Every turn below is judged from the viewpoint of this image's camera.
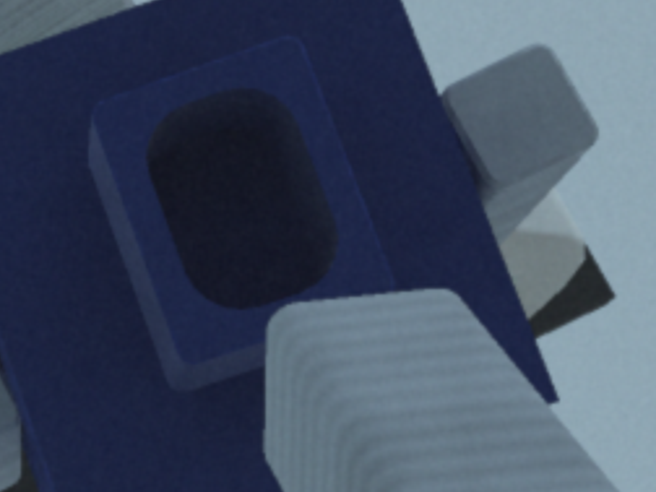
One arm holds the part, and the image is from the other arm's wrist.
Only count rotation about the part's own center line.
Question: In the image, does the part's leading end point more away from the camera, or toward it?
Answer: toward
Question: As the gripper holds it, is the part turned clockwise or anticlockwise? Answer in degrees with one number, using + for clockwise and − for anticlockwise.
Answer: 8
